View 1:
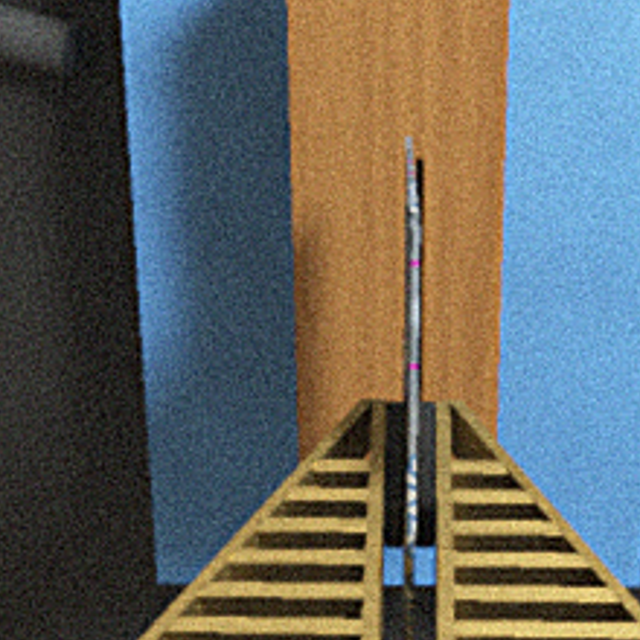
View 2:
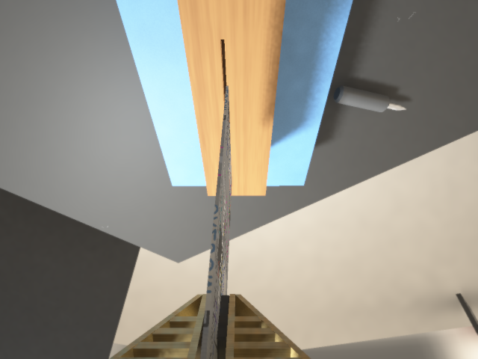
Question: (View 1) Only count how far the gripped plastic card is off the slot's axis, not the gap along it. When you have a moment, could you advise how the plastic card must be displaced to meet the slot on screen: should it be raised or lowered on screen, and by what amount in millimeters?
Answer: Lowered, 7 mm
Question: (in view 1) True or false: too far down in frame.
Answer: False
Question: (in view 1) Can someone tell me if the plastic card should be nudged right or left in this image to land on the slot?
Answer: It should be nudged right.
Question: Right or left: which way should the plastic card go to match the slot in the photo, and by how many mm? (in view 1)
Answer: Right, 2 mm
